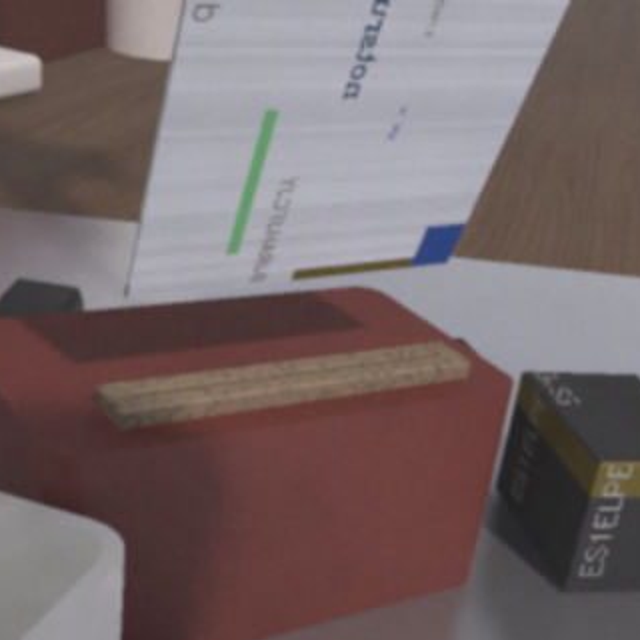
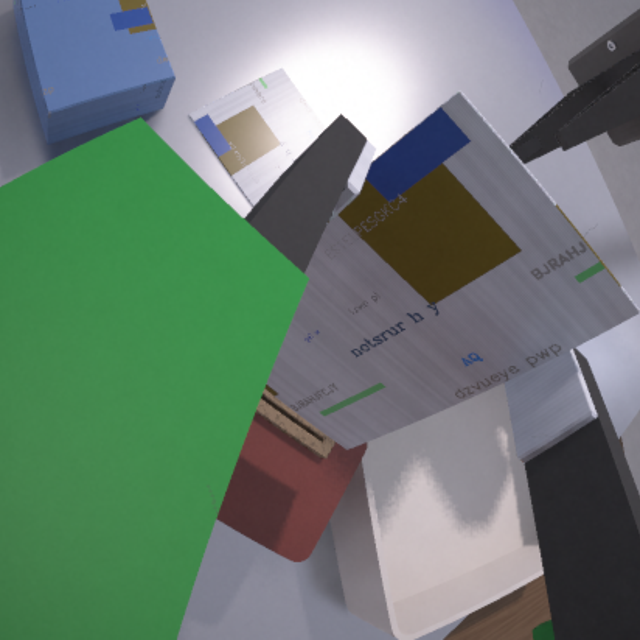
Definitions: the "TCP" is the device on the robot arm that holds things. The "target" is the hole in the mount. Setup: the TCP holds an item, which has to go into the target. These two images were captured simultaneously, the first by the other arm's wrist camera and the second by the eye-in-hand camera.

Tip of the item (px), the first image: [298, 278]
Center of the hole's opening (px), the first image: [298, 372]
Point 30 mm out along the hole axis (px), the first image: [322, 178]
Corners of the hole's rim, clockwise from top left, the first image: [138, 391], [431, 352], [435, 355], [141, 395]
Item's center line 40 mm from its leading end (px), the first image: [383, 31]
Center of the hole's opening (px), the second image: [250, 387]
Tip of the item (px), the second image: [270, 391]
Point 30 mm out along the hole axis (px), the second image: [290, 382]
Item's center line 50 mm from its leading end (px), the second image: [409, 309]
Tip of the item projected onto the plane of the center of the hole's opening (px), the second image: [252, 393]
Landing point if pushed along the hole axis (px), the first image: [287, 370]

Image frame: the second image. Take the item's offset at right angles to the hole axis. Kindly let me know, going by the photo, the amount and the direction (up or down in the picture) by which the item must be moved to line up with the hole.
Up, 1.7 mm

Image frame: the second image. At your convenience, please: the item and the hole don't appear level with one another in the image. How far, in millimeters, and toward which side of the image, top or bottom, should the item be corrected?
Toward the top, 1.7 mm

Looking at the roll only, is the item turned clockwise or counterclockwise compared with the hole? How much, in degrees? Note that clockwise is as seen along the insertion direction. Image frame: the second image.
0 degrees

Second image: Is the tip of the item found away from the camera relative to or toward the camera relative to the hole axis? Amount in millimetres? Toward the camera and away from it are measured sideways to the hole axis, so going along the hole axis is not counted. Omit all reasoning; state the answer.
Away, 0.3 mm

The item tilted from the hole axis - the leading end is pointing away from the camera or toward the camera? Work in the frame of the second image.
Toward
